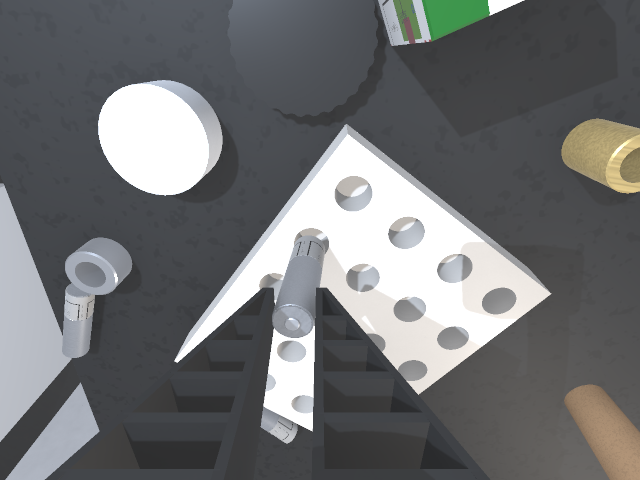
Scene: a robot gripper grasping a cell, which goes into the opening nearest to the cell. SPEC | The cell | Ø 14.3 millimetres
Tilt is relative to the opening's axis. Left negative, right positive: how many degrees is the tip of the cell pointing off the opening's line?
3°
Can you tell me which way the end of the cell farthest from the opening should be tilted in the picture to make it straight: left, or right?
Right
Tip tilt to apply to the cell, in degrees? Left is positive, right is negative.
+3°
